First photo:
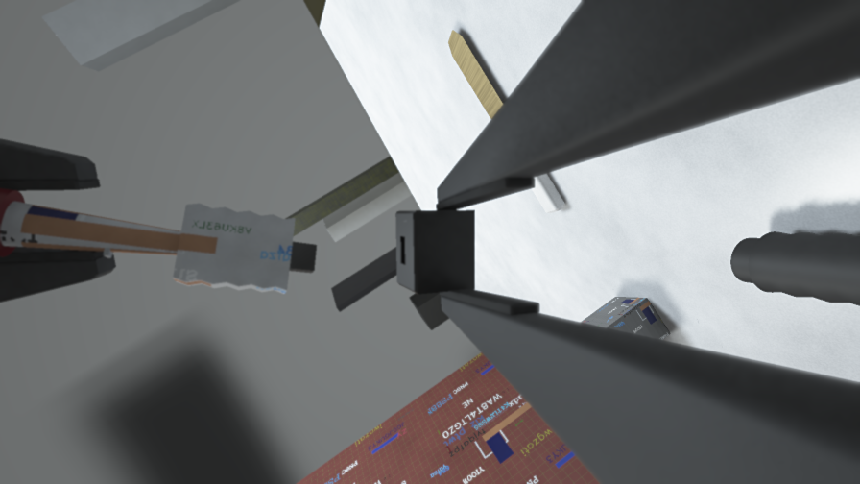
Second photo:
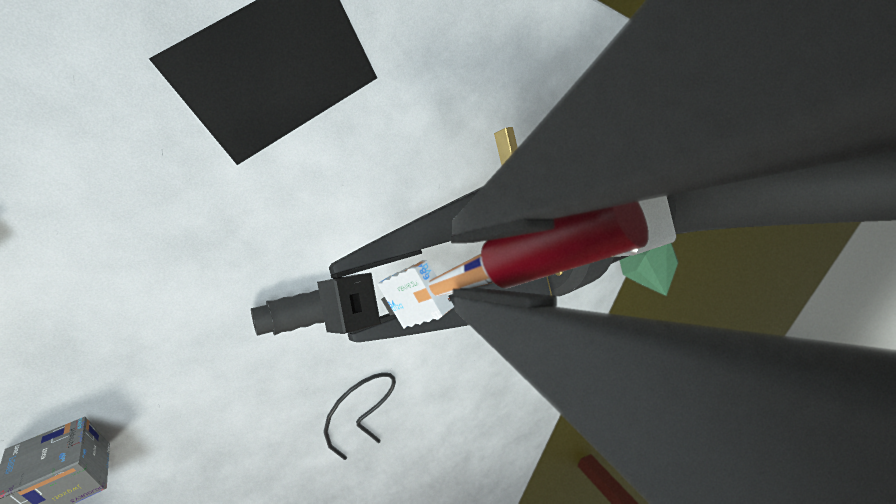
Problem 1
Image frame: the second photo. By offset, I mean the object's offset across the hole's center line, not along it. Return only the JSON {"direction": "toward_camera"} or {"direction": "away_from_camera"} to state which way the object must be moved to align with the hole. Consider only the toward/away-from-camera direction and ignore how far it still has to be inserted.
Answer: {"direction": "toward_camera"}
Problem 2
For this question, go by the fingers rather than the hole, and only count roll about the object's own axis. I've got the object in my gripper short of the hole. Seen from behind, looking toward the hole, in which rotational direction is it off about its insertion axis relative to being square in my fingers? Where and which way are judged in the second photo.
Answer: Counter-clockwise
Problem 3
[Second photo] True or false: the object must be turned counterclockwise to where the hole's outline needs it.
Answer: False
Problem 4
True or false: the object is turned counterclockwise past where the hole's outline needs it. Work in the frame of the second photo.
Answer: True
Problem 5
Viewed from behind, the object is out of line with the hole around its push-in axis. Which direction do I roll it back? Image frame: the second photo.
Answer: Clockwise
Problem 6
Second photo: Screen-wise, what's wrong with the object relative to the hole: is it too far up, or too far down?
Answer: It's too far down on the screen.
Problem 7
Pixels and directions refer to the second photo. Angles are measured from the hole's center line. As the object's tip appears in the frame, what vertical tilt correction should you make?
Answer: Tip tilted up
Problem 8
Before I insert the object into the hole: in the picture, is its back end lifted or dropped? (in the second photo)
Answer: Lifted
